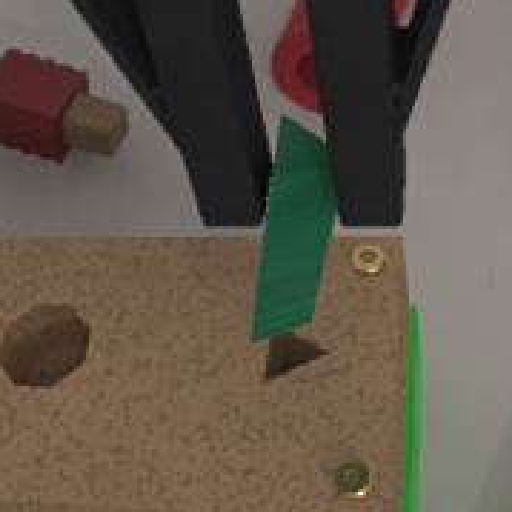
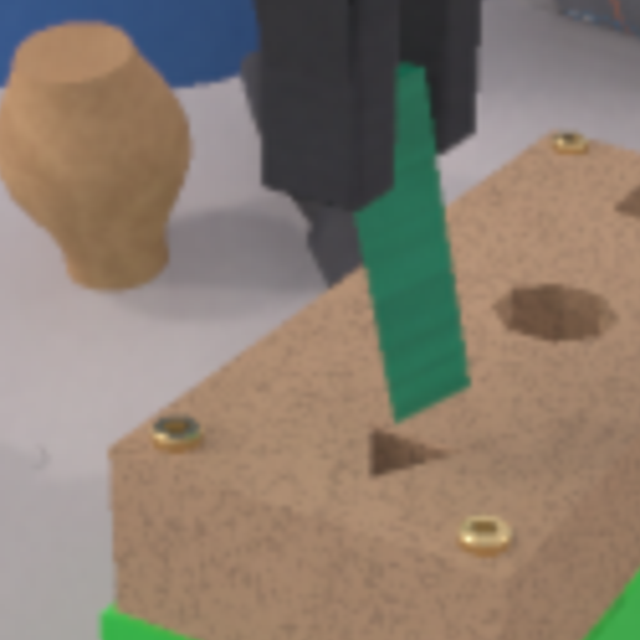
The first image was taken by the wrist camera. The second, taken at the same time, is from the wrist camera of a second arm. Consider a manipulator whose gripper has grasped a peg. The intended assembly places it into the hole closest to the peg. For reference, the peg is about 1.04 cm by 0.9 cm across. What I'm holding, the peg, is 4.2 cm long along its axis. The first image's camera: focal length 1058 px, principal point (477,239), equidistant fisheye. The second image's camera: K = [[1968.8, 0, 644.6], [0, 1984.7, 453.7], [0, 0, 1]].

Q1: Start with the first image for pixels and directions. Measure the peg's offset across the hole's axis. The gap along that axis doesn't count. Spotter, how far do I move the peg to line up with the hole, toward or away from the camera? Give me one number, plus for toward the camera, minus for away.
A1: +1.8 mm

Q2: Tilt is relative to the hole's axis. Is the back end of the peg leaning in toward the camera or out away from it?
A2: toward

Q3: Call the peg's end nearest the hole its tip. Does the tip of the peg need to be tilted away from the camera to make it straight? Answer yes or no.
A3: no

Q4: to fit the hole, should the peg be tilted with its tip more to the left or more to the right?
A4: right

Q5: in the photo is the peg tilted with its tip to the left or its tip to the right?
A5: left

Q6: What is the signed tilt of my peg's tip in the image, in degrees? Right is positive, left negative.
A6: -12°

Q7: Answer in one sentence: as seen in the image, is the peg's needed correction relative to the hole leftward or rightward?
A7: Its needed correction is rightward.
